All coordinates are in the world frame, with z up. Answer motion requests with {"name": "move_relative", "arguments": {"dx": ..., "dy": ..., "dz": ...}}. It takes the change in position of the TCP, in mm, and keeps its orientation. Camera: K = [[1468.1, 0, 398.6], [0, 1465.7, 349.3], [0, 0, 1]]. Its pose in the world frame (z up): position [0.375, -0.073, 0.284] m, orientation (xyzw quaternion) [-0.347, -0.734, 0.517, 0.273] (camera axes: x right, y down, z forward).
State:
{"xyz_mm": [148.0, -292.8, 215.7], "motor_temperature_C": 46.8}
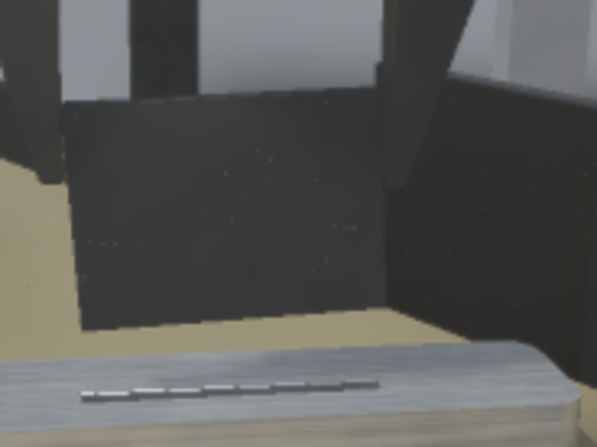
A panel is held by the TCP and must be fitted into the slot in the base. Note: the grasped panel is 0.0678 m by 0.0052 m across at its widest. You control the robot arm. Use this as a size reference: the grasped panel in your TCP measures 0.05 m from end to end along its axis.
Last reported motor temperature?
46.8 C
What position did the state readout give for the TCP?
[148.0, -292.8, 215.7]
